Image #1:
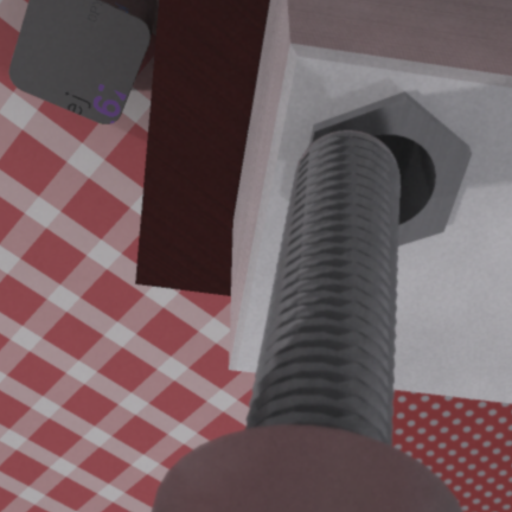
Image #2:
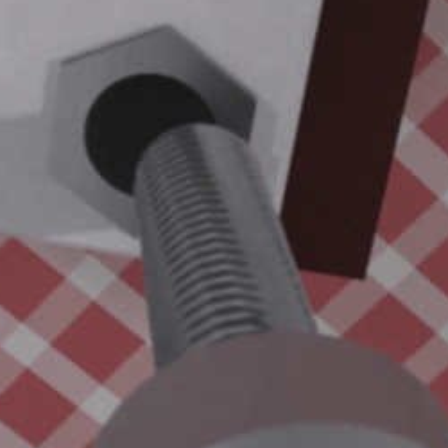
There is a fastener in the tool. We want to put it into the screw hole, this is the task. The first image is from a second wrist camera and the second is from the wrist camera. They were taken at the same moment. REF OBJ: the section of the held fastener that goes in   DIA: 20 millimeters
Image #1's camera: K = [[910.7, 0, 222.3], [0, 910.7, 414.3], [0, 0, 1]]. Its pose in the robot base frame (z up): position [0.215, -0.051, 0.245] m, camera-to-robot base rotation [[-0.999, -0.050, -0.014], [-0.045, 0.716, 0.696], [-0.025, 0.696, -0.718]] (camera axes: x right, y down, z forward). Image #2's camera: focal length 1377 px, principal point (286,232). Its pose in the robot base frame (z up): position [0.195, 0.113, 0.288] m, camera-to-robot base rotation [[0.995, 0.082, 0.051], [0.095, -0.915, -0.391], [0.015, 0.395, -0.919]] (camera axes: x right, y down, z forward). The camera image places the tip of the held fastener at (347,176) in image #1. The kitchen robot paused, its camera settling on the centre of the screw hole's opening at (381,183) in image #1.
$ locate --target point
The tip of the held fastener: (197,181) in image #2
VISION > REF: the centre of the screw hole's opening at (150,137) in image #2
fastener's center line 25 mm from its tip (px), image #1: (338,251)
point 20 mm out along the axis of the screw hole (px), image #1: (393,240)
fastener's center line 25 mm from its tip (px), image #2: (213,247)
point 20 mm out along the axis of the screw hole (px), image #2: (140,183)
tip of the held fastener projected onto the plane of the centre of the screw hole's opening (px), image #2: (199,168)
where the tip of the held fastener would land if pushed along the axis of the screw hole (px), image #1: (345,161)
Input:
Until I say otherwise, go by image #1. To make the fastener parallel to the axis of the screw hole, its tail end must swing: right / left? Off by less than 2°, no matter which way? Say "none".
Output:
right
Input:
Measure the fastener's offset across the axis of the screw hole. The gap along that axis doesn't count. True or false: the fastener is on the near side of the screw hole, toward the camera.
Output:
True
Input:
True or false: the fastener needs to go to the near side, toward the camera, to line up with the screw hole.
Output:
False
